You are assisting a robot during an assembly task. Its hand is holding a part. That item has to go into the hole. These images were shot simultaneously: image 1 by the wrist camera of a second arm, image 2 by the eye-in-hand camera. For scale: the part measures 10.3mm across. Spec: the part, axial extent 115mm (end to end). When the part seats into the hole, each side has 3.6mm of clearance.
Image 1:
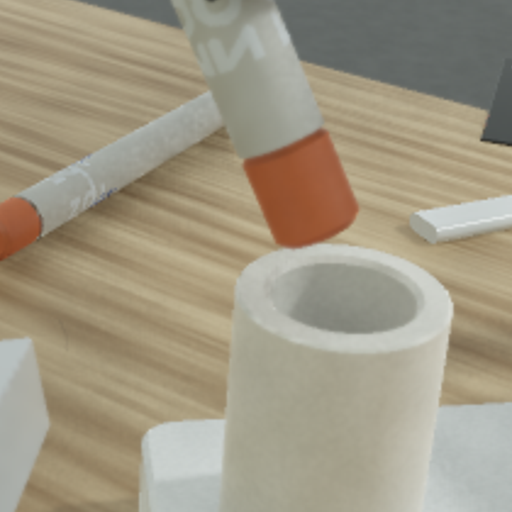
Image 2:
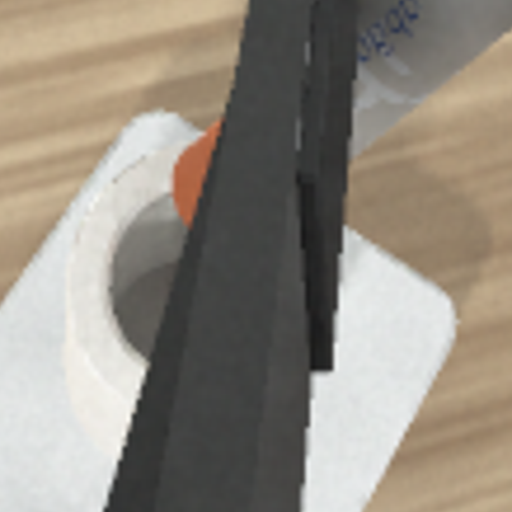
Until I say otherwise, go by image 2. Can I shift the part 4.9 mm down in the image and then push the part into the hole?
No. Tilt the part's top 26.1 deg left and 12.7 deg down in the image, pivoting on its lower end. Then make that move, and guide it straight in.
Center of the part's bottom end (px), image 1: (320, 232)
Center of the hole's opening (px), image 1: (344, 291)
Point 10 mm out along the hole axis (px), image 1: (353, 215)
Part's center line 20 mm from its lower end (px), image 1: (252, 69)
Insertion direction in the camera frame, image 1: [-0.09, 0.93, 0.36]
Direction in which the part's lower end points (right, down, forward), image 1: [0.38, 0.91, 0.17]
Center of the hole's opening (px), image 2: (202, 276)
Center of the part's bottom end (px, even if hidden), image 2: (214, 198)
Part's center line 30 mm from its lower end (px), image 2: (394, 45)
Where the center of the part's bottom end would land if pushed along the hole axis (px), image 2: (208, 223)
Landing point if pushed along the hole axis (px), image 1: (313, 302)
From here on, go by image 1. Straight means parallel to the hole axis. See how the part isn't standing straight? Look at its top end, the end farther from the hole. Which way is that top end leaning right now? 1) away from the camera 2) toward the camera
1
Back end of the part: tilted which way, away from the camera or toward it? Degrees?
Away from the camera, 9.5°
